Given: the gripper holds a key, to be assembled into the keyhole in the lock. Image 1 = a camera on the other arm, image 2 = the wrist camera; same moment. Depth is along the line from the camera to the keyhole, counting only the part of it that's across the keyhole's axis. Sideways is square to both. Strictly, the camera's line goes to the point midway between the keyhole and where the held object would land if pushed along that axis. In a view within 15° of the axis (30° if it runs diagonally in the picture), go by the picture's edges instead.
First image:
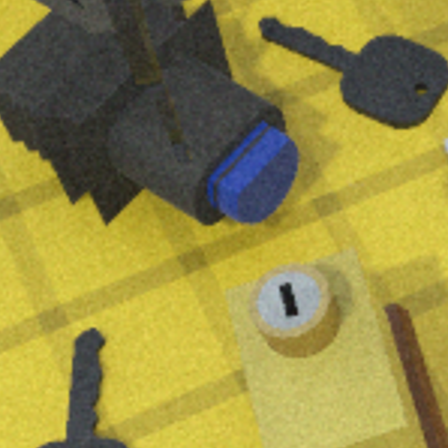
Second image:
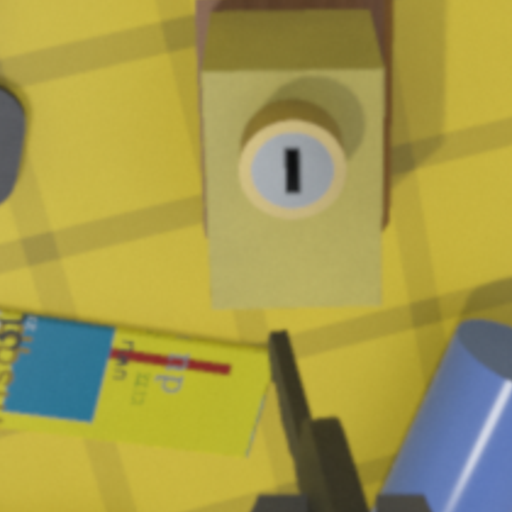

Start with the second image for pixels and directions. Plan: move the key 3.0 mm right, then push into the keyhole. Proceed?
No. Swing the key's back end 7° left, pivoting on its tip. Then make that move, and slide it straight in.
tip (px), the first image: [184, 158]
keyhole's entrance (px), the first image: [288, 300]
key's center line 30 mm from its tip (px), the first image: [141, 43]
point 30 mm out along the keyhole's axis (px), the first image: [246, 229]
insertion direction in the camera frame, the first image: [0.12, 0.38, 0.92]
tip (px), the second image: [276, 345]
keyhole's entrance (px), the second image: [292, 170]
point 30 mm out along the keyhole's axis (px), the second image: [295, 252]
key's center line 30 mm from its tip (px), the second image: [313, 490]
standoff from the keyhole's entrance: 56.3 mm
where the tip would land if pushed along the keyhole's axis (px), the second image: [274, 169]
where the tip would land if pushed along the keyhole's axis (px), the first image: [275, 303]
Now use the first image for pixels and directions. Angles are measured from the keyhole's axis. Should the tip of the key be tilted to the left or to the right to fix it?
The tip should be tilted to the right.
